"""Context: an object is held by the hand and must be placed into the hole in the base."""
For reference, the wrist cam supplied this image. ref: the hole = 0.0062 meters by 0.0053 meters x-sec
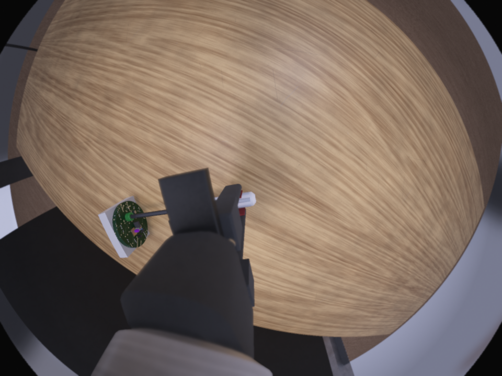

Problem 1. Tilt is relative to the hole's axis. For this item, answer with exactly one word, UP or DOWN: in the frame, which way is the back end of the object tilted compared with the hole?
DOWN
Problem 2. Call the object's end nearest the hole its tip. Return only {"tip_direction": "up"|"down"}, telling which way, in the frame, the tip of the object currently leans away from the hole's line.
{"tip_direction": "up"}
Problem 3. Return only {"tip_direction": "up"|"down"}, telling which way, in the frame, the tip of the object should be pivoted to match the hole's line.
{"tip_direction": "down"}
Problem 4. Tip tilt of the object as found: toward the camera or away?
As found, the tip is tilted 3° toward the camera.
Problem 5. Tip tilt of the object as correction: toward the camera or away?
As correction, the tip should be tilted 3° away from the camera.
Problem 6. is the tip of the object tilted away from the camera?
no
